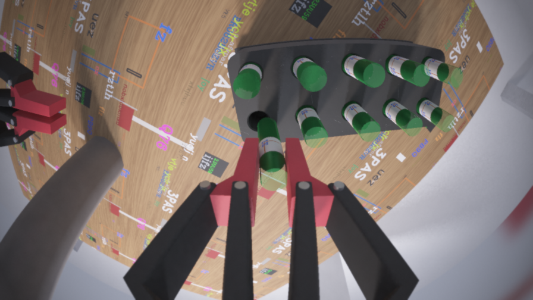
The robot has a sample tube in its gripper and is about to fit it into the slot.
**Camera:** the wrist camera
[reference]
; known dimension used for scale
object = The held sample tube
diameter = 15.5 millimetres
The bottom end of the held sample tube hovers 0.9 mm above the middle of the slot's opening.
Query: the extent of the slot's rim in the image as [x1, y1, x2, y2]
[248, 111, 269, 130]

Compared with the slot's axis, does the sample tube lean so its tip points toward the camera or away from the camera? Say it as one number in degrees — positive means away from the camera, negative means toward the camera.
0

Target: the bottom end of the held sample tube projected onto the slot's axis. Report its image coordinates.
(258, 121)

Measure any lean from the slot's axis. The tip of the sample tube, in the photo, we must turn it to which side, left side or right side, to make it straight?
right

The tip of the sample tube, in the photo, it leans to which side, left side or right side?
left

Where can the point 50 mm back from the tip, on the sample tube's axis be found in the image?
(272, 161)

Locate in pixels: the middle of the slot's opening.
(258, 121)

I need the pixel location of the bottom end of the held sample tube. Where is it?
(267, 125)

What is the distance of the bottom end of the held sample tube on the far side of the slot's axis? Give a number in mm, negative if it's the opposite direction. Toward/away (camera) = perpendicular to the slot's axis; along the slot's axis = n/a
3.5

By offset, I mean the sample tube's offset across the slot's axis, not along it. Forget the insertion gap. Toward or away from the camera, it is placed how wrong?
Too far away from the camera

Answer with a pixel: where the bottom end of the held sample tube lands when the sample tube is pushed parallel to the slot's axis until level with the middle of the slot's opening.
(267, 125)

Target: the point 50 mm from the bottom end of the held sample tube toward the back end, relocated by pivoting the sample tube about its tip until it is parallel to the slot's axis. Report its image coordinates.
(267, 161)
